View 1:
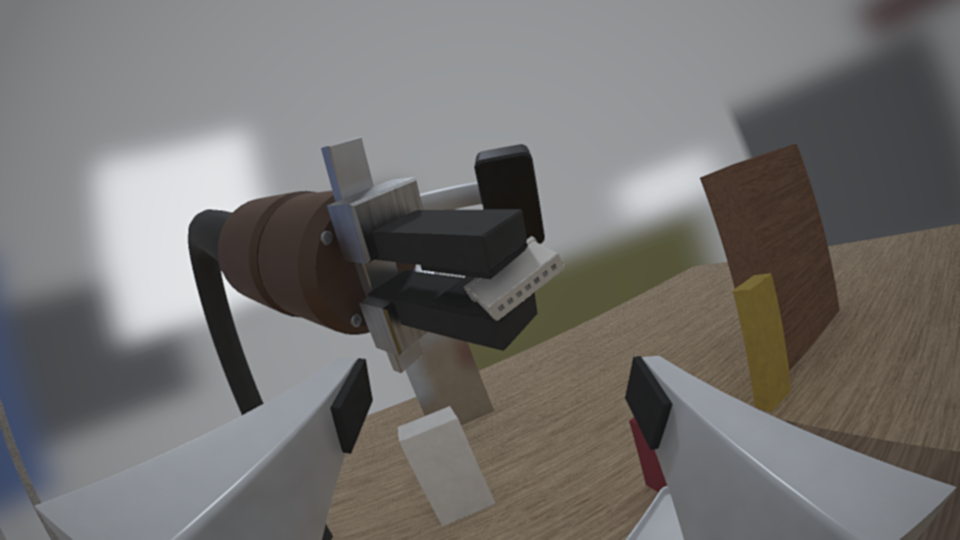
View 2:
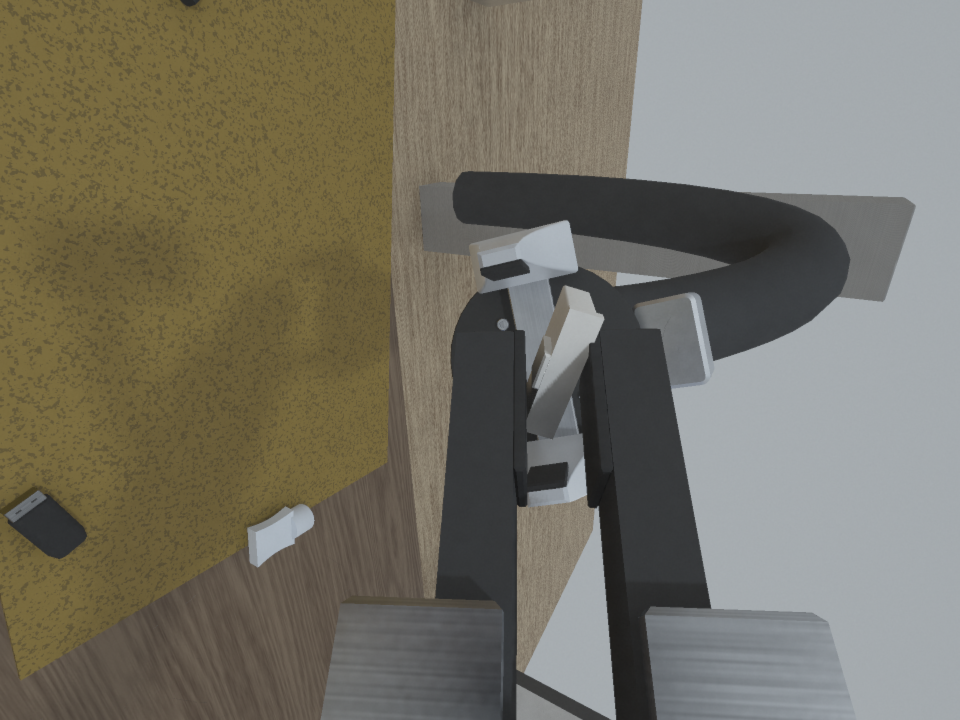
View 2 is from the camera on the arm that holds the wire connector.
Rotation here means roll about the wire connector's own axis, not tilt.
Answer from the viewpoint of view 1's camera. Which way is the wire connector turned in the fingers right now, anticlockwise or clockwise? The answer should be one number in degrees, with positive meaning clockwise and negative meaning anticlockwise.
-19

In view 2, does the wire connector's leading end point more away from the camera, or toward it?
away

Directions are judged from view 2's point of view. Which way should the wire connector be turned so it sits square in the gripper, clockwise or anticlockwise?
anticlockwise
